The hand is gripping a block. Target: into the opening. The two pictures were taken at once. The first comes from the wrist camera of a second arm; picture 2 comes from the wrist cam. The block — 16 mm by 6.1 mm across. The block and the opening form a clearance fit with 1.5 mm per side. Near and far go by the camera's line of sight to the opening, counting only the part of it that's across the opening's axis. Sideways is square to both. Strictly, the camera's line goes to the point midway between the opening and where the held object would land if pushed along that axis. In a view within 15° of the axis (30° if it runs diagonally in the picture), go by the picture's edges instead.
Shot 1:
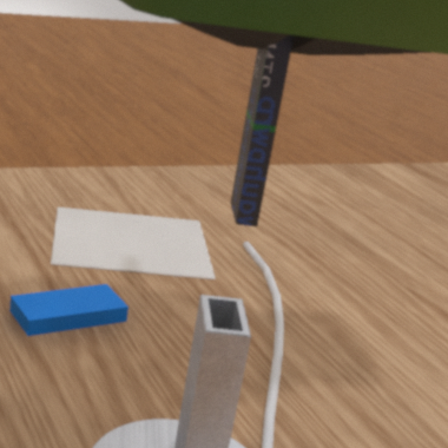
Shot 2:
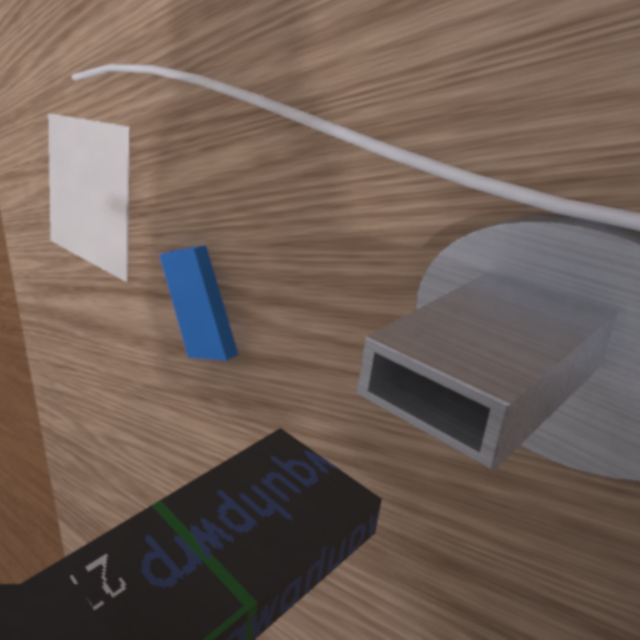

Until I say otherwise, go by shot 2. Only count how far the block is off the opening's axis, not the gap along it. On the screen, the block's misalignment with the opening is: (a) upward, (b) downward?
(b) downward

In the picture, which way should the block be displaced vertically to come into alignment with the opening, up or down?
Up

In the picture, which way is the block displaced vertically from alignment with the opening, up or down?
Down
